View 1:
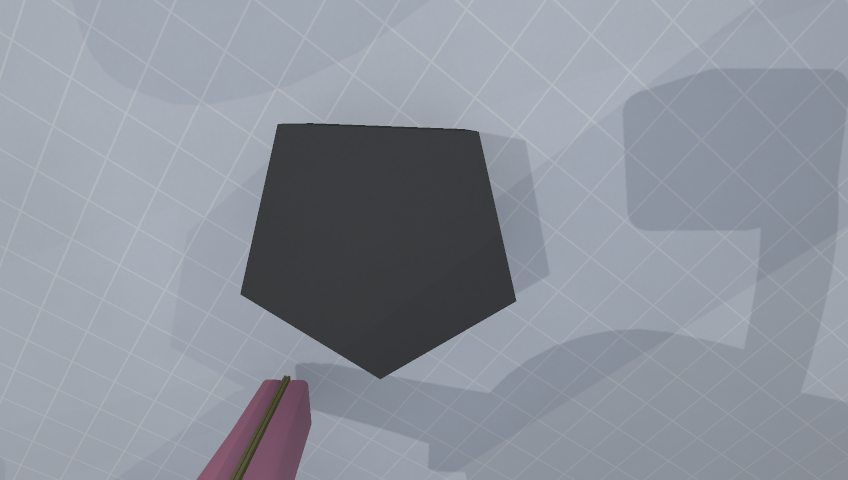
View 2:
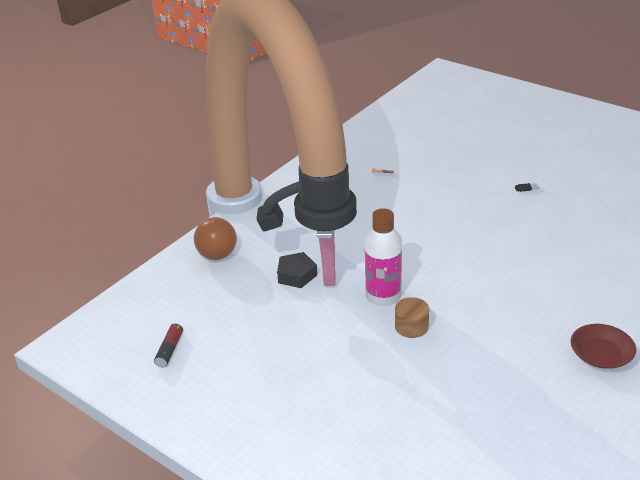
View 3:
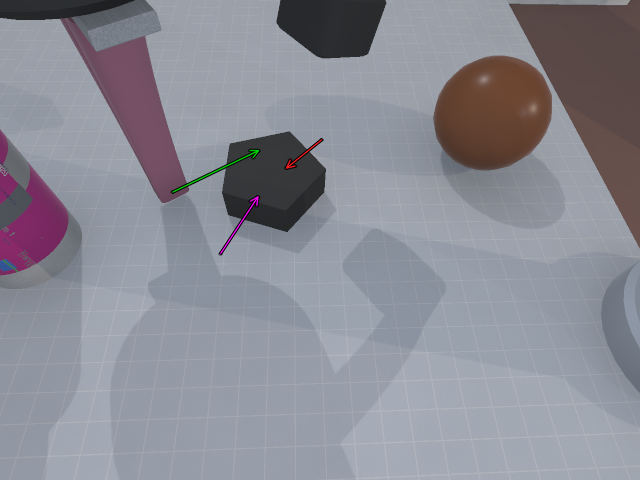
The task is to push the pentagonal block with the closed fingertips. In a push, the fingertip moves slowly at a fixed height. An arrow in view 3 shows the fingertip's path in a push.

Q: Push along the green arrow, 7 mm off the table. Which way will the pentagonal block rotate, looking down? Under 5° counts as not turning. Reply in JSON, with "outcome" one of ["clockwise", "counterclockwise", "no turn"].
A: {"outcome": "clockwise"}
